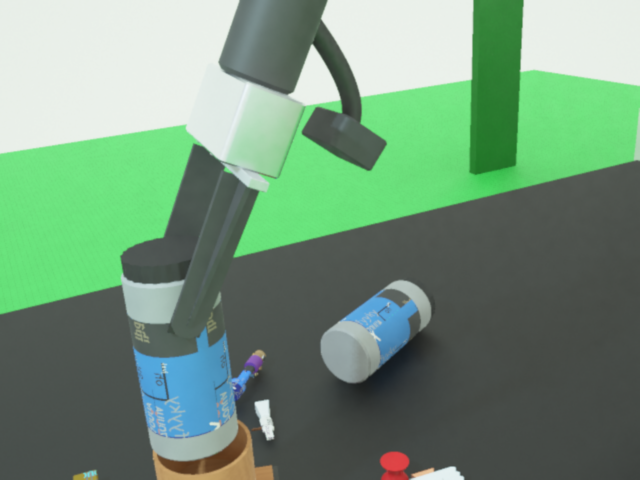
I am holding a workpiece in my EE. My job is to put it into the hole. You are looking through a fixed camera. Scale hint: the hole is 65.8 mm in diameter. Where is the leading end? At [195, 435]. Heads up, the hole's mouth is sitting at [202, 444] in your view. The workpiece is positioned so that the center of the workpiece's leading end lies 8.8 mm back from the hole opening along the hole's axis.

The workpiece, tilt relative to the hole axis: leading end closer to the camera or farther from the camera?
Closer
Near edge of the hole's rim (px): [206, 473]

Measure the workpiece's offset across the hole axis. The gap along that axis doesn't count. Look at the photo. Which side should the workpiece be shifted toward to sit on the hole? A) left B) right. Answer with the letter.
B

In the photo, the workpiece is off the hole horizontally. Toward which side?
The left side
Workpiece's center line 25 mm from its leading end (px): [190, 405]
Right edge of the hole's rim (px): [246, 434]
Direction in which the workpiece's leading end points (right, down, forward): [0.08, 0.94, 0.32]
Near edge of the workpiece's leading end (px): [198, 459]
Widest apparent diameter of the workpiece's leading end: 83 px
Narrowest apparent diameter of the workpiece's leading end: 45 px
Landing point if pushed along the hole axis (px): [196, 445]
